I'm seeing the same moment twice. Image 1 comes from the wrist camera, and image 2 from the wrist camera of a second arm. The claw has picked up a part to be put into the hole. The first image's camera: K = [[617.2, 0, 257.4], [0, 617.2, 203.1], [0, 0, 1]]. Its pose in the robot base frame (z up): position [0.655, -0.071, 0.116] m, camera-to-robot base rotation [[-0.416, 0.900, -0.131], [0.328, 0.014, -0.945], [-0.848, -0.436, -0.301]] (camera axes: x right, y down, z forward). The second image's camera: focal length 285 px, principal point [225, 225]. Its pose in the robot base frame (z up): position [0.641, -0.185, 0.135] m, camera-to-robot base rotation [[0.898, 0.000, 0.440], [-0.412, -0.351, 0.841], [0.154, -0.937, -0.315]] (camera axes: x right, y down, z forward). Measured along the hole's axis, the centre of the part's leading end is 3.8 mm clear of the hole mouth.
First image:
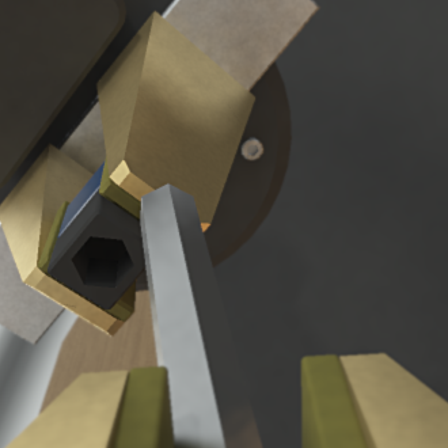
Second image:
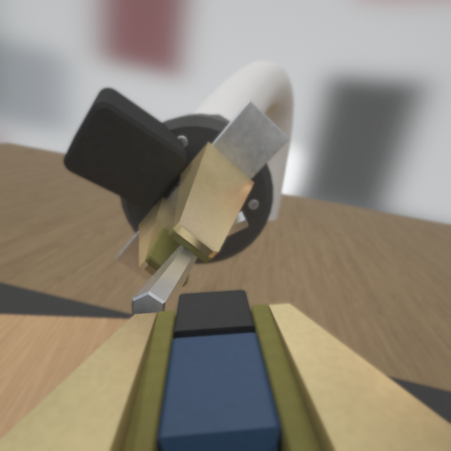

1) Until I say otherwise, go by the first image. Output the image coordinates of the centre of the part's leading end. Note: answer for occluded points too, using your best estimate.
[166, 207]
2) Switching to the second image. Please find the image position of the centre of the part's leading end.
[147, 310]
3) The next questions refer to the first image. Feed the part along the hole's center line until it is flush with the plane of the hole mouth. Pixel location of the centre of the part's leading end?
[165, 196]
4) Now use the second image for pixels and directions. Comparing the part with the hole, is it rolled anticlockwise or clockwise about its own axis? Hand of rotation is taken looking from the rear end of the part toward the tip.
clockwise
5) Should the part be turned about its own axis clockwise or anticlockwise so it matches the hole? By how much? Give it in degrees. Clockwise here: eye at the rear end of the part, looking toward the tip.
24° anticlockwise
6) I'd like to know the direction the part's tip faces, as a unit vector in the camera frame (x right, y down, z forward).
[-0.04, 0.15, -0.99]
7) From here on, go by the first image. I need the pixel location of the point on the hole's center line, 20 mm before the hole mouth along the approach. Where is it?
[90, 352]
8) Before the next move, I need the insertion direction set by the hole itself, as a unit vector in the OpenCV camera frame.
[-0.17, -0.34, 0.92]
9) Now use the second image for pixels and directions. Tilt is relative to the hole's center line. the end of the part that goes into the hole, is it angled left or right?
left
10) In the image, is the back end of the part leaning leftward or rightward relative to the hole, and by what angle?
Rightward, 8°
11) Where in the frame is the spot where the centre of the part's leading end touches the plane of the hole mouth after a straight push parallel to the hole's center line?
[143, 324]
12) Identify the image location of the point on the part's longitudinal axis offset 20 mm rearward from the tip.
[173, 273]
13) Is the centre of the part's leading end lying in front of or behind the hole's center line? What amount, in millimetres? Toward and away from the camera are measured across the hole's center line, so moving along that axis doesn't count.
2.9 mm behind
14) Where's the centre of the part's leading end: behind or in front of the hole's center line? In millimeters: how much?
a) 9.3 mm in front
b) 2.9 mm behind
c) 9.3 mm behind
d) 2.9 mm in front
b
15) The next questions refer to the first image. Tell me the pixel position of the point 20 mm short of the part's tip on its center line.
[188, 322]
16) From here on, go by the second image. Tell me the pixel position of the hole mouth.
[213, 315]
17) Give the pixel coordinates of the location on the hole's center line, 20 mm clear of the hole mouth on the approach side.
[211, 262]
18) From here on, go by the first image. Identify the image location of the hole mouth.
[103, 262]
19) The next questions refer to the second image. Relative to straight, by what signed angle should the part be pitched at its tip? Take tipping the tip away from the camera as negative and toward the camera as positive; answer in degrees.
-8°
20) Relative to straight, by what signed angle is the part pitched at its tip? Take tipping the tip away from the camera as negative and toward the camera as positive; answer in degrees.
+8°
